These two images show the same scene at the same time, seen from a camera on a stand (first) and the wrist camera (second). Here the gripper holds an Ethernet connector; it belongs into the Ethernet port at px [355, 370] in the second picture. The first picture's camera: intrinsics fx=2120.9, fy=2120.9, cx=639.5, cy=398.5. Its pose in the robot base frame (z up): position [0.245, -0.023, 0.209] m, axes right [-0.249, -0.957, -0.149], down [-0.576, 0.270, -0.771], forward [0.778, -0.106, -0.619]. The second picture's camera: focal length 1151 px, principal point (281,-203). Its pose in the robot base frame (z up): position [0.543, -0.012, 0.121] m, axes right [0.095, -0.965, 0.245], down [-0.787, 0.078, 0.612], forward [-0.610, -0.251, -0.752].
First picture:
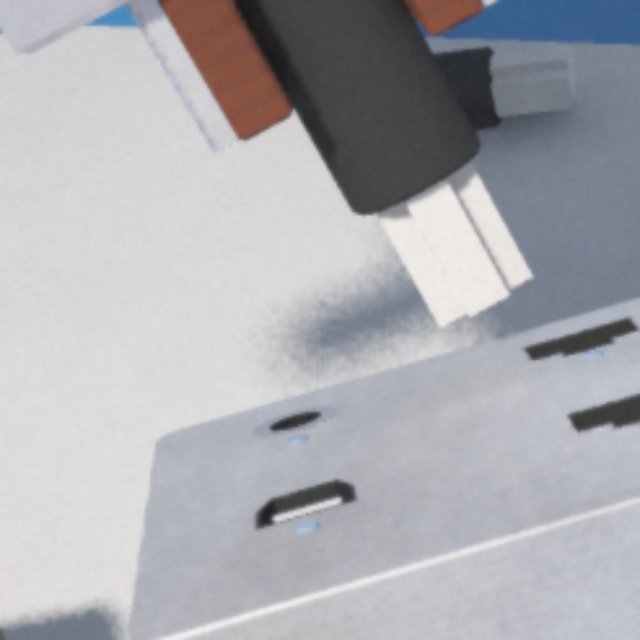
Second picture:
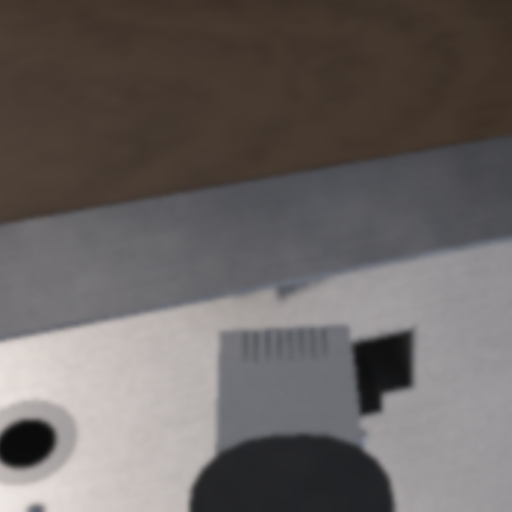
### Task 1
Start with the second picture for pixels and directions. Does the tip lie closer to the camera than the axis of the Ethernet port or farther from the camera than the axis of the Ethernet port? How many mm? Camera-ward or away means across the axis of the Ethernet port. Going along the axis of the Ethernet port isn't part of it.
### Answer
Closer, 10.9 mm
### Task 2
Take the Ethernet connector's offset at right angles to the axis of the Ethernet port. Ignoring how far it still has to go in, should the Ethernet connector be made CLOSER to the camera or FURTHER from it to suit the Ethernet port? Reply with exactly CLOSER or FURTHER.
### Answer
FURTHER
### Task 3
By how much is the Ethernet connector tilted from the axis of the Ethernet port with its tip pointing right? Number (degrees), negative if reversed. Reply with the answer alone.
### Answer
+13.2
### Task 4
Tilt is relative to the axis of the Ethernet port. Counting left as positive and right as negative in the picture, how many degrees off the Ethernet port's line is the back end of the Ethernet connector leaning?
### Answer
13.2°
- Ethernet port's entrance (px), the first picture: (581,339)
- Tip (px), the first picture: (483,298)
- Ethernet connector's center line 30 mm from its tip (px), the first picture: (351,59)
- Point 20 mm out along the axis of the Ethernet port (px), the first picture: (535,162)
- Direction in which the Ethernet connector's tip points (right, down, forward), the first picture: [0.45, 0.84, 0.31]
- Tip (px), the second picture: (285,355)
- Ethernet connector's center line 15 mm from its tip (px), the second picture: (291,501)
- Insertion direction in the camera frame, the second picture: [-0.26, -0.26, 0.93]
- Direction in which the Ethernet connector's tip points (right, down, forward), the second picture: [-0.03, -0.30, 0.95]
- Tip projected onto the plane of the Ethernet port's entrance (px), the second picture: (270,313)
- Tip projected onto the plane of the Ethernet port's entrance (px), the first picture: (496,344)
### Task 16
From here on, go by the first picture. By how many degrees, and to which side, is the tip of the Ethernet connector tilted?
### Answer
13.2° to the right
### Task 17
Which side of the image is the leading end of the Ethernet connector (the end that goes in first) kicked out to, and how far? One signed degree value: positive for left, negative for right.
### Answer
-13.2°
